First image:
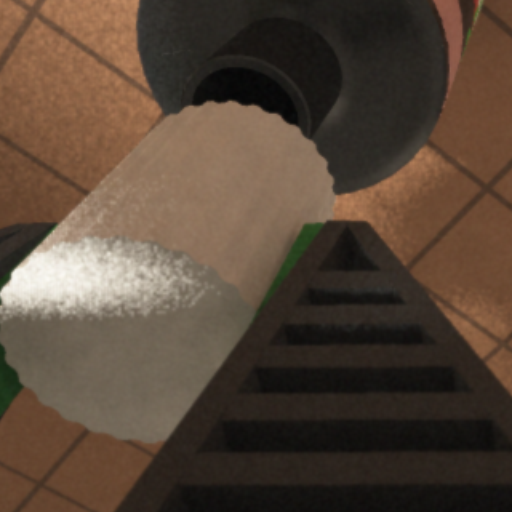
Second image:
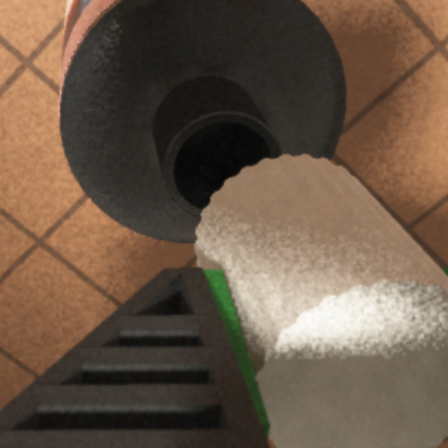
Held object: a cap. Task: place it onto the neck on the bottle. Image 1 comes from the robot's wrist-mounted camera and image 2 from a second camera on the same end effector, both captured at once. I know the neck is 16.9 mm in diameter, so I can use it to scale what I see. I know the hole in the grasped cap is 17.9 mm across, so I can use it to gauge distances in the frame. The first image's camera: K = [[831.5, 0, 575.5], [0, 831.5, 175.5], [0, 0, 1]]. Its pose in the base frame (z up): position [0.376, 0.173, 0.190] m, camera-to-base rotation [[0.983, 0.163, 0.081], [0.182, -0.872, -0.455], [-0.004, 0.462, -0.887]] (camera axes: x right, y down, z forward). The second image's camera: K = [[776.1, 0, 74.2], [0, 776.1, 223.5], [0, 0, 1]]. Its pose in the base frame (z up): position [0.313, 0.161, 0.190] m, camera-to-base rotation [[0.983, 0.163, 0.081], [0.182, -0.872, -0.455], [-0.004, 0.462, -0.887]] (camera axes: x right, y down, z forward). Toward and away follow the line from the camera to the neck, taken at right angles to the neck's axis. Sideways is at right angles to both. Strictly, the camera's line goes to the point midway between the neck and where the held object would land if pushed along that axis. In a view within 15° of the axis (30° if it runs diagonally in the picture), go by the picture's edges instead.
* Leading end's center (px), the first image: (238, 190)
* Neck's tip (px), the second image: (222, 168)
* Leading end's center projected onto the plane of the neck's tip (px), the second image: (255, 180)
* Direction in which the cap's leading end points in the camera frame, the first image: [-0.05, -0.46, 0.89]
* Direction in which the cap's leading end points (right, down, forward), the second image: [-0.05, -0.46, 0.89]
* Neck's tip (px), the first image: (245, 116)
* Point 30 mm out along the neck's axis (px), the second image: (269, 281)
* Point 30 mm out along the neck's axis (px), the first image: (137, 237)
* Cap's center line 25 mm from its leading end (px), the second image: (361, 362)
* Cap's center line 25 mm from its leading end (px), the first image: (150, 324)
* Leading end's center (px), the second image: (283, 237)
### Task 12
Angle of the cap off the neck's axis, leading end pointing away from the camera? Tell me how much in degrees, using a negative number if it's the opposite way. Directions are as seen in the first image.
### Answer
3
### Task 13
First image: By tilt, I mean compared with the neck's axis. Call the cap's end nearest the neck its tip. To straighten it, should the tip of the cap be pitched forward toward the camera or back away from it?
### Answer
The tip should be pitched forward toward the camera.
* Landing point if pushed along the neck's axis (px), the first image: (284, 129)
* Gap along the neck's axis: 16.8 mm
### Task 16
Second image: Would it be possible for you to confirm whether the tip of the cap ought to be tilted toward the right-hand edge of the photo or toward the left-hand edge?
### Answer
It ought to be tilted toward the right-hand edge.
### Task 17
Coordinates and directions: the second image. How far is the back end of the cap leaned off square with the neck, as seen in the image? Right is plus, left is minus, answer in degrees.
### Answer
3°
